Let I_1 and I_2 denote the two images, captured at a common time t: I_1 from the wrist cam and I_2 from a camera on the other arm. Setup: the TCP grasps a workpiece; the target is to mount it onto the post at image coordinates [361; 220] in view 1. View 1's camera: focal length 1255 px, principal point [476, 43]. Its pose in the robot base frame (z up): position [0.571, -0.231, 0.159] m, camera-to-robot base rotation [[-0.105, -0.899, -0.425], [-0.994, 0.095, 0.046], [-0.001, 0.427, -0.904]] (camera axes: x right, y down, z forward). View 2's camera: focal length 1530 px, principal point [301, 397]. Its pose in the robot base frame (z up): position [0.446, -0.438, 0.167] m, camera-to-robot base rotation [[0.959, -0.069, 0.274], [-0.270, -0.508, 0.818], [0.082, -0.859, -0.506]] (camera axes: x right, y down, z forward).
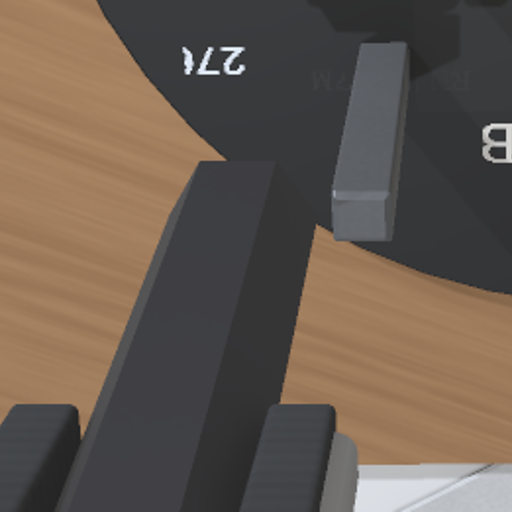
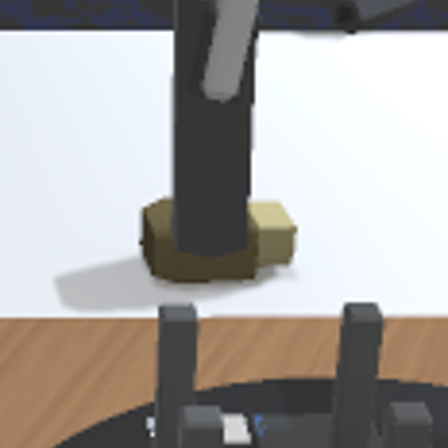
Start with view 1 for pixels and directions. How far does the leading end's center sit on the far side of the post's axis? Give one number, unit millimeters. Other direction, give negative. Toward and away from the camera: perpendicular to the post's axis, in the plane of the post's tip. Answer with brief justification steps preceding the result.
View 1: leading end at [244, 213], post at [361, 220]
View 2: leading end at [208, 241], post at [178, 310]
Let g be the gap along the axis, d the offset away from view 1's camera, and s the offset to the right in view 1
s ≈ -11.8 mm
In view 1 it looks 1.0 mm out along the axis: 0.55 g + 0.83 d + 0.07 s = 1.0
In view 2 it looks 12.3 mm out along the axis: 0.89 g + 0.06 d - 0.46 s = 12.3
Solving: g = 7.9 mm, d = -3.1 mm
Final answer: -3.1

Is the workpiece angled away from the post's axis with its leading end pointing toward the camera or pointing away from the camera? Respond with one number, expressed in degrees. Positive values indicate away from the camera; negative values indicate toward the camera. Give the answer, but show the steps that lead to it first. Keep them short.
Leading end at [244, 213]
30 mm back along its center line: [178, 435]
If it were straight, that would be at [178, 427]
The difference has a component of 7.8 px away from the camera
At about 9.87 px/mm, that's 7.8 / 9.87 = 0.8 mm
Its tail end leans asin(0.8 / 30) = 2° that way, so its leading end points toward the camera
Final answer: -2
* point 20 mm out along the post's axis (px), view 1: [343, 340]
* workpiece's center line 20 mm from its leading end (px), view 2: [211, 134]
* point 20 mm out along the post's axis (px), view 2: [183, 203]
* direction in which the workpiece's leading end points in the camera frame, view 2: [-0.06, 0.86, 0.51]
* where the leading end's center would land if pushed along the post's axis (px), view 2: [206, 282]
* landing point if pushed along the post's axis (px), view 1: [257, 171]

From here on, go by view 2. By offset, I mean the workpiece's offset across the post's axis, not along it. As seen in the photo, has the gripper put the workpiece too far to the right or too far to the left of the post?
It has put it too far to the right.

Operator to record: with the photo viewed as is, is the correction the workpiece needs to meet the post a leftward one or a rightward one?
Leftward

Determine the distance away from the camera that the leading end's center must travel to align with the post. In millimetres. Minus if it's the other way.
-11.4

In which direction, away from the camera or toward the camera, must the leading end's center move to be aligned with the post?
toward
